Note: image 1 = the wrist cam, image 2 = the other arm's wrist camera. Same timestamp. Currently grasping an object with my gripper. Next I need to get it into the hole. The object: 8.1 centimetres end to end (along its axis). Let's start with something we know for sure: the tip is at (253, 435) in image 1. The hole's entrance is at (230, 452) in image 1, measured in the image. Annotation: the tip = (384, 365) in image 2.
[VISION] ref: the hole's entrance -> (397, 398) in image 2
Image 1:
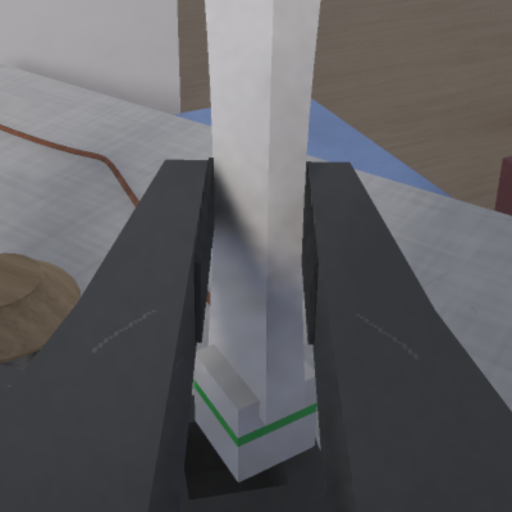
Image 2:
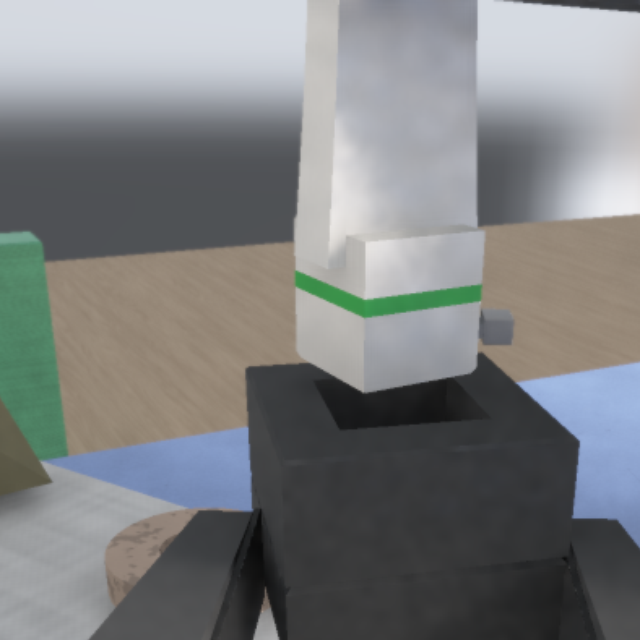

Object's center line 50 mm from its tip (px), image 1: (256, 158)
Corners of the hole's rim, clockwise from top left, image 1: (176, 424), (267, 411), (289, 484), (189, 500)
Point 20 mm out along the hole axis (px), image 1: (230, 353)
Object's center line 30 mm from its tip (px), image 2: (392, 62)
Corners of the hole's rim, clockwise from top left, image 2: (312, 380), (447, 371), (491, 418), (339, 430)
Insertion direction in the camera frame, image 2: [-0.01, 0.91, 0.42]
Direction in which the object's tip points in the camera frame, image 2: [-0.03, 0.91, 0.42]
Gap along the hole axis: 2 mm
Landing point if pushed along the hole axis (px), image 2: (384, 386)
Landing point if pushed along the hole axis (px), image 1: (253, 447)
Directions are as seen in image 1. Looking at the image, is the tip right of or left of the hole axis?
Right
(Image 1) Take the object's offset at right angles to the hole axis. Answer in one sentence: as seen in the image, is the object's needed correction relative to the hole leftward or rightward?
Its needed correction is leftward.
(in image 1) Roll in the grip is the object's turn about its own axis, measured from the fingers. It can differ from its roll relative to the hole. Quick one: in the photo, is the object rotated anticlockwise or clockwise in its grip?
It's rotated anticlockwise in its grip.
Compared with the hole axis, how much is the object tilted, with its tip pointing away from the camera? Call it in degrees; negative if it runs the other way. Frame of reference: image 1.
+1
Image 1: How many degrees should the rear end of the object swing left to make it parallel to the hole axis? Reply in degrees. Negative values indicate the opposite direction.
0
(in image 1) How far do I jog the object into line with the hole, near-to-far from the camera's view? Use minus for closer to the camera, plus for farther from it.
-1 mm
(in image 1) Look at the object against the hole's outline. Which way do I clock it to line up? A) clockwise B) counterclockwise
A
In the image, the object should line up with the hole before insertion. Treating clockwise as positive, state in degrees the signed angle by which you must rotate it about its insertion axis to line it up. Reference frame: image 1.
+19°
